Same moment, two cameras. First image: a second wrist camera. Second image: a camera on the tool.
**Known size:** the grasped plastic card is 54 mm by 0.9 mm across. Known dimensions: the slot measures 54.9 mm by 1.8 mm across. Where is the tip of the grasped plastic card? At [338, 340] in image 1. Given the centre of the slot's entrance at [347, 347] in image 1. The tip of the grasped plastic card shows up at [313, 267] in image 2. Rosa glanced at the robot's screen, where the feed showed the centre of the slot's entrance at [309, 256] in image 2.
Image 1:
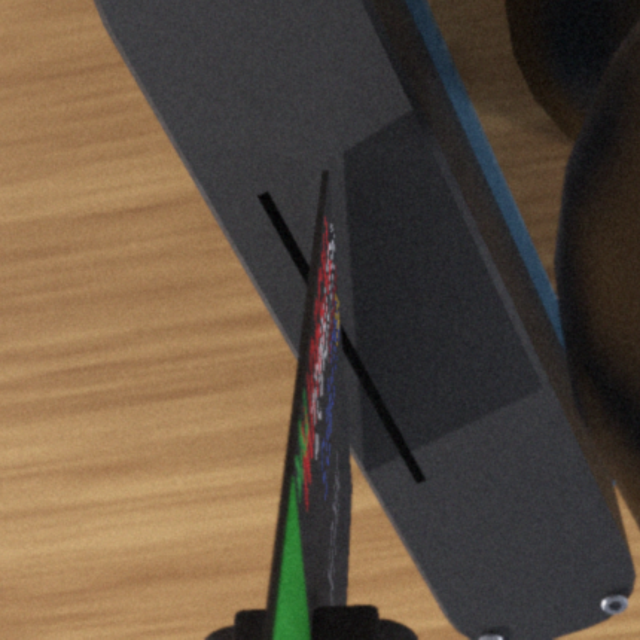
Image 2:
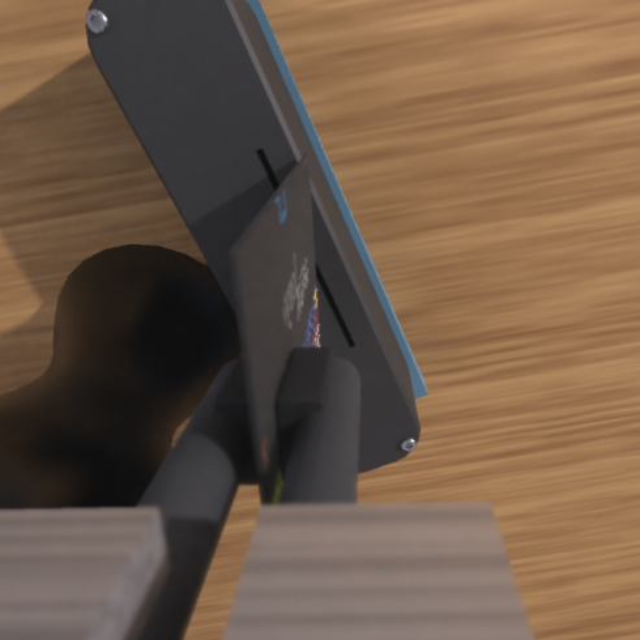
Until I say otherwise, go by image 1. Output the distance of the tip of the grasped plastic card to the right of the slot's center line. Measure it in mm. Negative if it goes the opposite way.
-1.3

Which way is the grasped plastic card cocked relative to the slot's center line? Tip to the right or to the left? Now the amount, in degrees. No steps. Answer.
0°

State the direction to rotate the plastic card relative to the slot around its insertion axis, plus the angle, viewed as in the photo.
counterclockwise, 22°

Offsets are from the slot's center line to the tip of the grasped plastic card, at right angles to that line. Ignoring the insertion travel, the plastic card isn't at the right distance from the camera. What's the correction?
Move it farther from the camera.

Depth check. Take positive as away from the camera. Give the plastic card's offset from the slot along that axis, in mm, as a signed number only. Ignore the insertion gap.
-2.3

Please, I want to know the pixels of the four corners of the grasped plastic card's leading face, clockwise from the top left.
[323, 179], [329, 179], [352, 479], [346, 480]

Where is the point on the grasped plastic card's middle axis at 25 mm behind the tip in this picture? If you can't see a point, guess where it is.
[330, 447]

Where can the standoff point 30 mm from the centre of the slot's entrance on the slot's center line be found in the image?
[338, 479]

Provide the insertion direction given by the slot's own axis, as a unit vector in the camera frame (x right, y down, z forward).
[0.02, -0.47, 0.88]

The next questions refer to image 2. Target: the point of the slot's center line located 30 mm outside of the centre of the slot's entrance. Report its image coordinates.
[298, 296]

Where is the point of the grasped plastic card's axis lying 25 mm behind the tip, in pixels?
[305, 301]

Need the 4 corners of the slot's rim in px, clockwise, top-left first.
[256, 153], [263, 150], [354, 343], [348, 346]

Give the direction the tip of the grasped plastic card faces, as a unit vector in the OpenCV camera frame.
[-0.03, -0.43, 0.90]

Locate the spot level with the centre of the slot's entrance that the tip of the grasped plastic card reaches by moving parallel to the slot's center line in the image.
[314, 265]

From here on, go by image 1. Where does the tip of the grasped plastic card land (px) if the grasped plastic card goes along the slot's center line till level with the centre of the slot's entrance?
[339, 333]
